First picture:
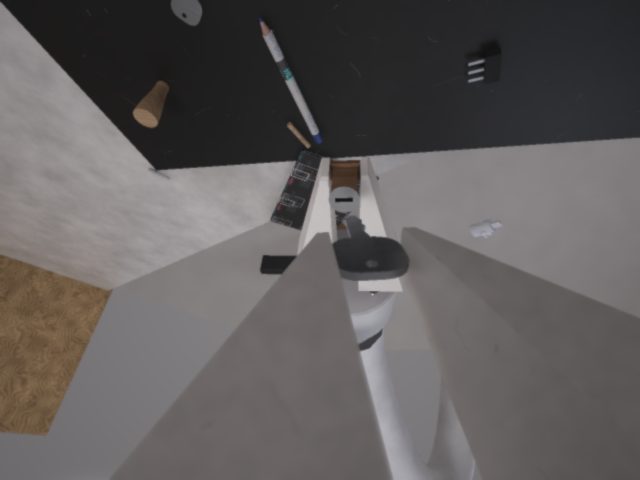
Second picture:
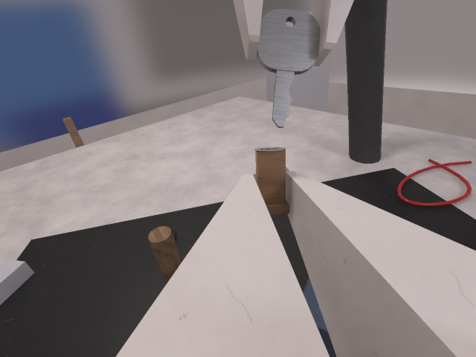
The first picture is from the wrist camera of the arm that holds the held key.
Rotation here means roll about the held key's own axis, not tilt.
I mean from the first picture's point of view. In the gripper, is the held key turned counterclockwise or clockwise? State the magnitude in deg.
0°
